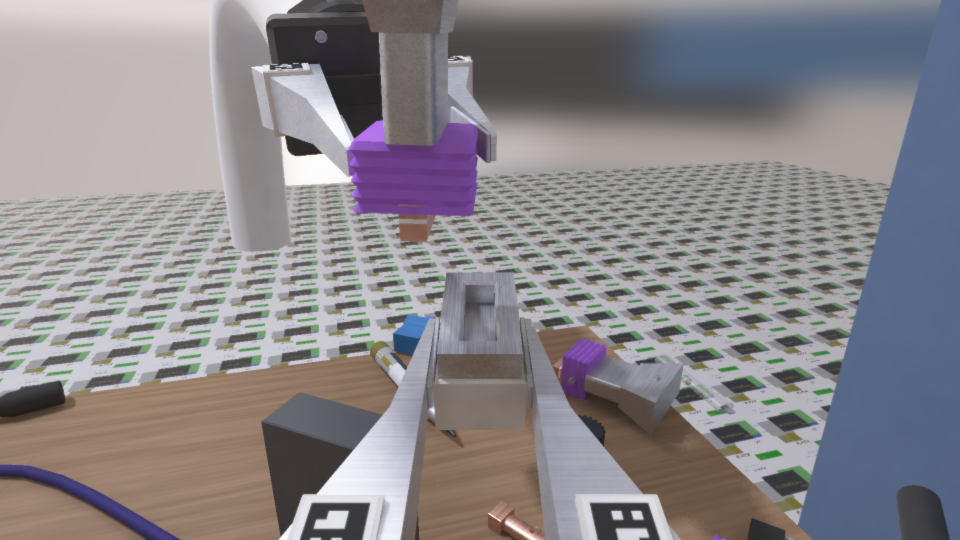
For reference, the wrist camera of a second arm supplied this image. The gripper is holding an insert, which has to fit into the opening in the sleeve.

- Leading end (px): (420, 223)
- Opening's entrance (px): (479, 308)
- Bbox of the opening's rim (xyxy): [462, 282, 497, 338]
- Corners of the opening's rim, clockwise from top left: (465, 282), (494, 282), (497, 338), (462, 338)
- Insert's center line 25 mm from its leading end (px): (419, 138)
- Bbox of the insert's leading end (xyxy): [400, 207, 437, 242]
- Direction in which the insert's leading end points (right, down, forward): [-0.03, 0.91, 0.42]

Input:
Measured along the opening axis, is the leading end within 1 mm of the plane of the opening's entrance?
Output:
No
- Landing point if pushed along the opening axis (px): (426, 314)

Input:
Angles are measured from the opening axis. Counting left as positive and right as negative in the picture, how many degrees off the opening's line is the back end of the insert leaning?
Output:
-2°

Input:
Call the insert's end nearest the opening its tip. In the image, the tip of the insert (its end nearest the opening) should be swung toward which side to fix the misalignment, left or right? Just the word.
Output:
right

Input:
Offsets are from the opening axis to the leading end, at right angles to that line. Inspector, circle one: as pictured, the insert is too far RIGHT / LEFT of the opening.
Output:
Left

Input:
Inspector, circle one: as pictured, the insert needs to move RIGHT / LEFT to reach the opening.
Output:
Right

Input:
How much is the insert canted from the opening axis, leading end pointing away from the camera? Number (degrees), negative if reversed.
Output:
-4

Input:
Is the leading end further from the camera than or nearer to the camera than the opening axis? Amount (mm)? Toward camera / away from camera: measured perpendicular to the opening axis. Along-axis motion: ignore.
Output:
2 mm nearer

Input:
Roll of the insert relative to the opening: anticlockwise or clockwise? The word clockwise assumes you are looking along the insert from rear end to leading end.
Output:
Clockwise

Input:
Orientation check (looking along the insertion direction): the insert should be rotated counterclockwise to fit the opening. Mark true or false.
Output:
True

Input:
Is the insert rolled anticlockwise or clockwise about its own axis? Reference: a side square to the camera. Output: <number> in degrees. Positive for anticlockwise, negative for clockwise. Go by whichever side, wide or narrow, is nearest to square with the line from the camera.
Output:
-8

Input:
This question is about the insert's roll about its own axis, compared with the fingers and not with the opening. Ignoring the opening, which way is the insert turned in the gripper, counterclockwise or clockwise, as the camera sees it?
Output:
It's turned clockwise in the gripper.

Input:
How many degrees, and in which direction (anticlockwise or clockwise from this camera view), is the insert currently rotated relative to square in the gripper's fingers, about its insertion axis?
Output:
21°, clockwise
